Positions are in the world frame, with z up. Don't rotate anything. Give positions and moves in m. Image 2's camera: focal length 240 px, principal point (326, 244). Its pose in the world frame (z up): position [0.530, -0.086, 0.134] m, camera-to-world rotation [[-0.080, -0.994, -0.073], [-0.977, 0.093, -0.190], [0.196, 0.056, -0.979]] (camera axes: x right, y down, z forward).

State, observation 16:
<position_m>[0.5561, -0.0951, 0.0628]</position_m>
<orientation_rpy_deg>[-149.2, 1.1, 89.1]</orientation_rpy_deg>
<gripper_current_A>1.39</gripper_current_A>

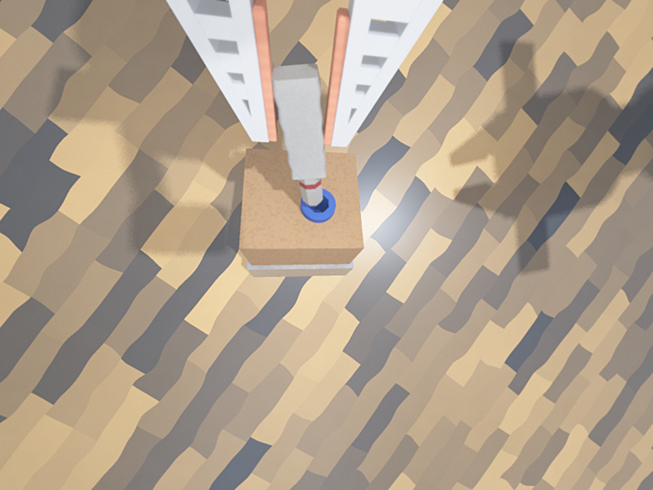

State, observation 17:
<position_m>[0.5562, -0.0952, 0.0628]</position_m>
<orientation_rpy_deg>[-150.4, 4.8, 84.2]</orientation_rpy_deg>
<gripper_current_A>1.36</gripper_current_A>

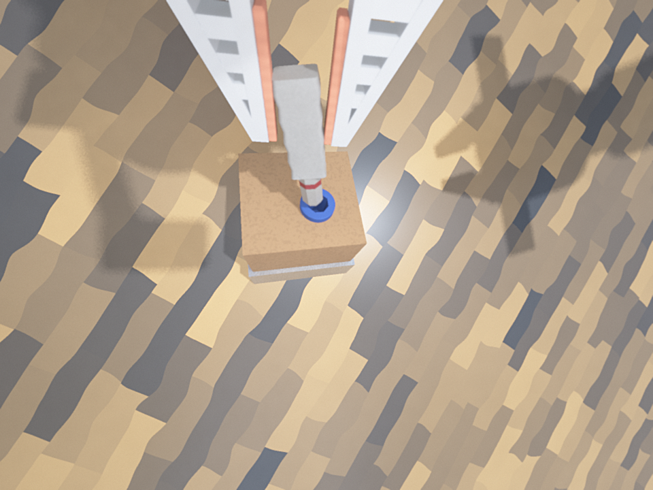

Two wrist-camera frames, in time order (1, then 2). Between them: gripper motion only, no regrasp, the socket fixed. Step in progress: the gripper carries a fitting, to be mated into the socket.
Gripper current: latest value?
1.36 A
